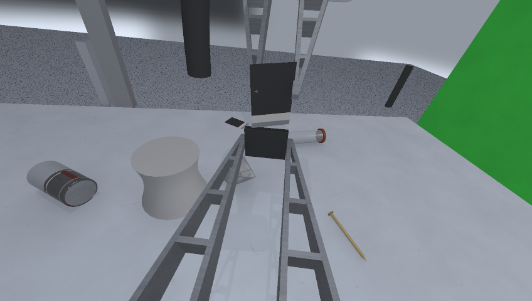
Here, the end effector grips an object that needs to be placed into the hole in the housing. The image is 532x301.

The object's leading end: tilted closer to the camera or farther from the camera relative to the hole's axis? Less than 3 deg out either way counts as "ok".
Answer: farther
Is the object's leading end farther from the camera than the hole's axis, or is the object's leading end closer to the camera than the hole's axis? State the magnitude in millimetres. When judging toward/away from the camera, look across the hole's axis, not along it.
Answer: 3.5 mm farther
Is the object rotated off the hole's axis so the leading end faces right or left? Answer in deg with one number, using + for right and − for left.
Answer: 1
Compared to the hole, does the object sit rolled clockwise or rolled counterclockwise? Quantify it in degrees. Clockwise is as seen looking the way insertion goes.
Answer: 18 deg counterclockwise
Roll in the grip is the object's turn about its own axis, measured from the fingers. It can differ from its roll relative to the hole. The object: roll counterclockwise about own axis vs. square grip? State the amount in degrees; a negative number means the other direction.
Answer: 18
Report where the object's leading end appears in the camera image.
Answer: (270, 125)
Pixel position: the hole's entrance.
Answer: (266, 129)
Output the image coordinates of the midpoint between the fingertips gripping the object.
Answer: (274, 95)
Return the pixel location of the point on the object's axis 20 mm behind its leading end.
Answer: (271, 100)
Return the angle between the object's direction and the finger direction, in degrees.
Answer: 60
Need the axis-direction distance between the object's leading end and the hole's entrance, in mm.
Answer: 0.7
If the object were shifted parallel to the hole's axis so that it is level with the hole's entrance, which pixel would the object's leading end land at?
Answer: (270, 126)
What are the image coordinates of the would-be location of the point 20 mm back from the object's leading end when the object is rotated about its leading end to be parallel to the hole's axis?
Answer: (272, 99)
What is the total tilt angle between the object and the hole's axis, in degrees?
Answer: 6
